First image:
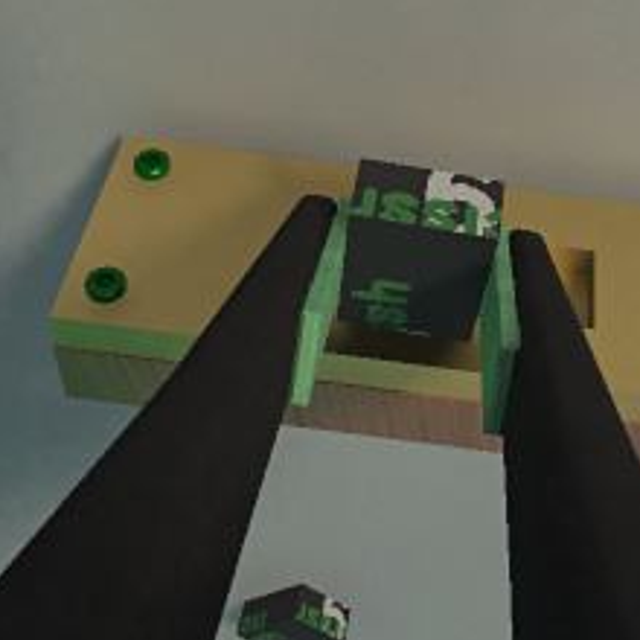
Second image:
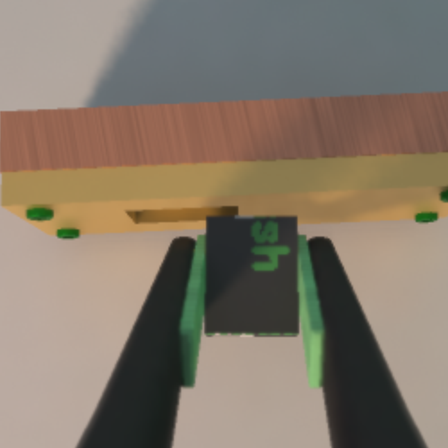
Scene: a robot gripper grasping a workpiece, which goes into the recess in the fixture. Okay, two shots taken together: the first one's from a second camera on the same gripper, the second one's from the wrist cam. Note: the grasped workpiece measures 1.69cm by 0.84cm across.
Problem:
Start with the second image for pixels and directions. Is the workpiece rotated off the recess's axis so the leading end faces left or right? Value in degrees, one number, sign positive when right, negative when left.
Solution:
3

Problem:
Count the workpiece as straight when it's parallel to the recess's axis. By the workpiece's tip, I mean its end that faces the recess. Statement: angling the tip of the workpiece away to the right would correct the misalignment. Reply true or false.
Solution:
false

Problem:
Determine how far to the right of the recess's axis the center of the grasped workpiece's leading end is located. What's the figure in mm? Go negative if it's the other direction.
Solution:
13.2

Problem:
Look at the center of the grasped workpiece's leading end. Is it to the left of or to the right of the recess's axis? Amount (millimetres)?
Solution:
right, 13.2 mm

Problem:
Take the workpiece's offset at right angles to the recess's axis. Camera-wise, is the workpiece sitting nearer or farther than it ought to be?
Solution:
nearer

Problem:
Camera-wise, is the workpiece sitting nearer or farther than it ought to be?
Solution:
nearer

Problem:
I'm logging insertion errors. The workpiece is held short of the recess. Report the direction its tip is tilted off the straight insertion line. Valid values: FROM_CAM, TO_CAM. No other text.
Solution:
FROM_CAM

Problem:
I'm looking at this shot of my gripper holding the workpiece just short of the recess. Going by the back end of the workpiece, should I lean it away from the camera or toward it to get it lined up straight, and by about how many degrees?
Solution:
Away from the camera, 2°
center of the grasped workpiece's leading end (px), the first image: [407, 304]
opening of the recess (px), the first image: [514, 278]
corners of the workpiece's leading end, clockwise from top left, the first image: [347, 267], [476, 288], [470, 342], [336, 320]
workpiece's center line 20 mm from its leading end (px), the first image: [427, 205]
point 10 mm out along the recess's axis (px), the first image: [524, 230]
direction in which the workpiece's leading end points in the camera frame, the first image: [-0.15, 0.65, 0.75]
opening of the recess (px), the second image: [184, 215]
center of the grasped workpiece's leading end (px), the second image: [251, 220]
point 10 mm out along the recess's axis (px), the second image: [185, 263]
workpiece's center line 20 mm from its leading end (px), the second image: [251, 326]
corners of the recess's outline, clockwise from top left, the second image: [124, 210], [237, 205], [239, 218], [135, 223]
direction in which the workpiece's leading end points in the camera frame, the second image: [0.00, -0.97, 0.23]
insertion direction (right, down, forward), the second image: [-0.05, -0.98, 0.19]
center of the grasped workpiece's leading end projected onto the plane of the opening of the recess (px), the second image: [250, 202]
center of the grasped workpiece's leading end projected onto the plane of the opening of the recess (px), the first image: [406, 321]

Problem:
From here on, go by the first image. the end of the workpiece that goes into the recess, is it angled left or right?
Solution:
left

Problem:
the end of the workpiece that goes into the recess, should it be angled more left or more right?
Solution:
right
